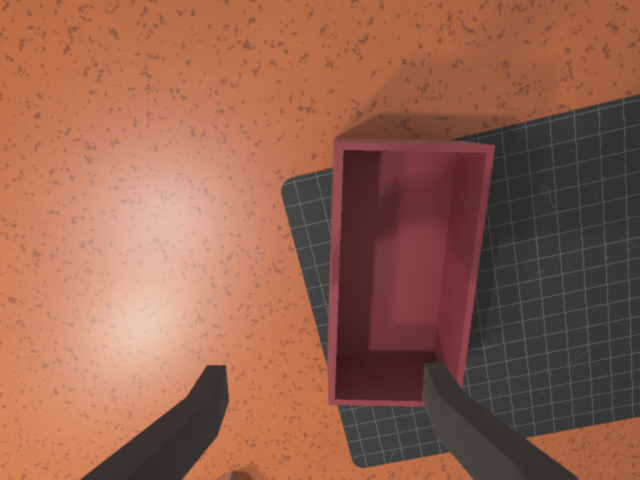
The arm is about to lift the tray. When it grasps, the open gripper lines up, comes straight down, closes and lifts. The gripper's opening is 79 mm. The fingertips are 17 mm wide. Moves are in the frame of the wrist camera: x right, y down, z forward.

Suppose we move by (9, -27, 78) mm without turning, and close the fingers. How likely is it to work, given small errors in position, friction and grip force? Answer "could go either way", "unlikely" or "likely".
could go either way
